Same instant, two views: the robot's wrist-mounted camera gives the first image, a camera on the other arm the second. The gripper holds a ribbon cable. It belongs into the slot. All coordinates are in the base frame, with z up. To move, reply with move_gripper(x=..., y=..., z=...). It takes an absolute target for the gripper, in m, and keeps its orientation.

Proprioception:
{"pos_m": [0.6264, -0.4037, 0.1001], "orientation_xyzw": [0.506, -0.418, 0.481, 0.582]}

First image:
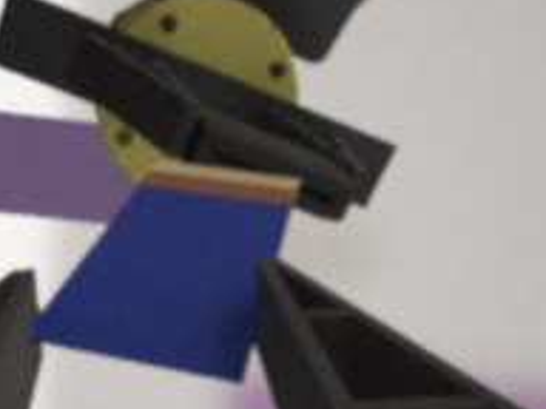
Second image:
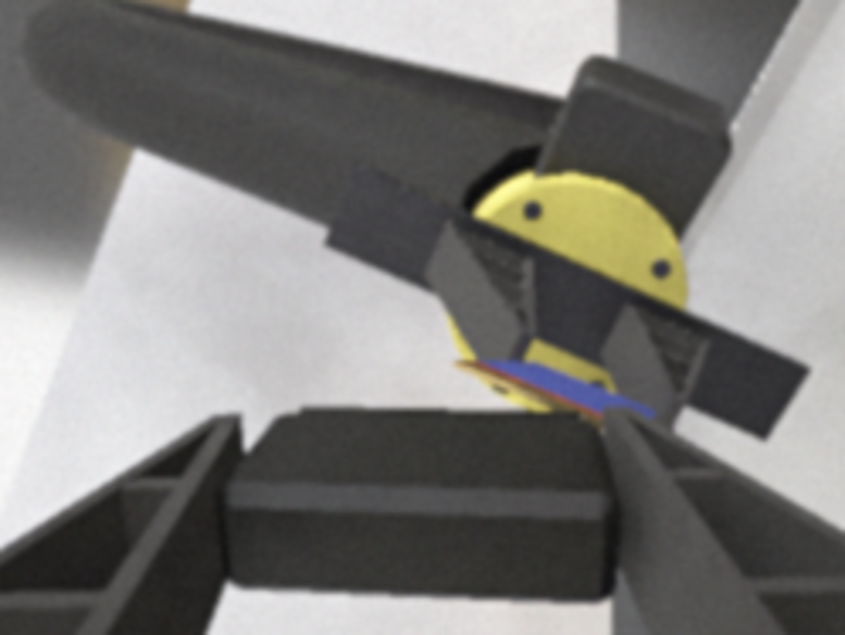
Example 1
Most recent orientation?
[0.506, -0.418, 0.481, 0.582]

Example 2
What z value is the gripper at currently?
0.1001

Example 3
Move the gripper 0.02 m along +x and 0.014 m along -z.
move_gripper(x=0.6464, y=-0.4037, z=0.0861)
